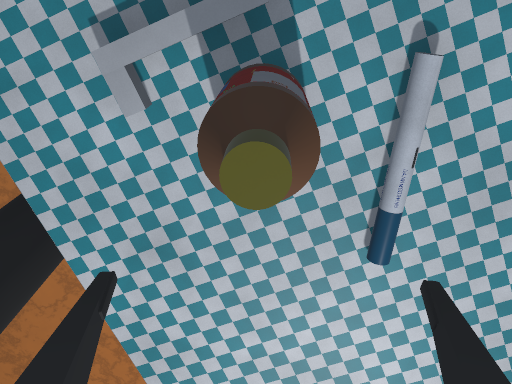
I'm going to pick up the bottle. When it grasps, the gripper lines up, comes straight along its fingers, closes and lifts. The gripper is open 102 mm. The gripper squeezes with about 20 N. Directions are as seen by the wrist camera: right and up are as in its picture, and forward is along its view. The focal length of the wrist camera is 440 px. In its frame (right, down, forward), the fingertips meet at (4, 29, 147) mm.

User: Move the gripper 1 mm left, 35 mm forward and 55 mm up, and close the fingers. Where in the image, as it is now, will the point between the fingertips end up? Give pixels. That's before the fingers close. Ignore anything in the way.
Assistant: (262, 129)

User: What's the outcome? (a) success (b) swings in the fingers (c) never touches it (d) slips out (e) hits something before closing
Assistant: a
